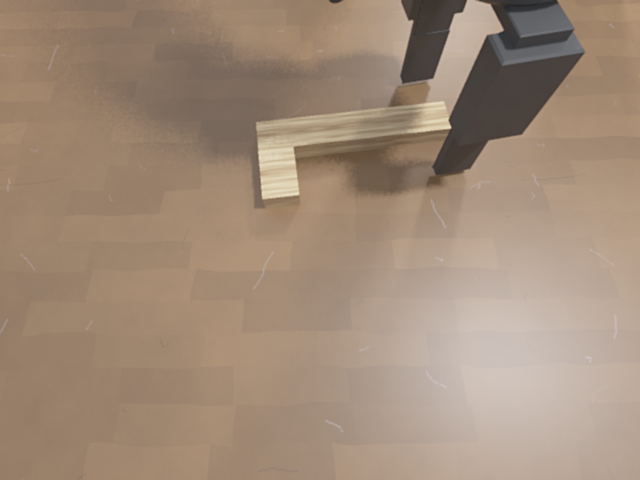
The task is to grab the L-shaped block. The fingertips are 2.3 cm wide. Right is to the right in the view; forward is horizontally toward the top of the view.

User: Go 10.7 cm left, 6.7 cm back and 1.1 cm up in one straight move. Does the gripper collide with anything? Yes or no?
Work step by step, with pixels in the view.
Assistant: Path of the gripper's tip: [432, 120] to [263, 204]
Height above the table: 0.3 cm to 1.4 cm
After 6.6 cm, a finger hits the L-shaped block at [322, 115].
Answer: Yes
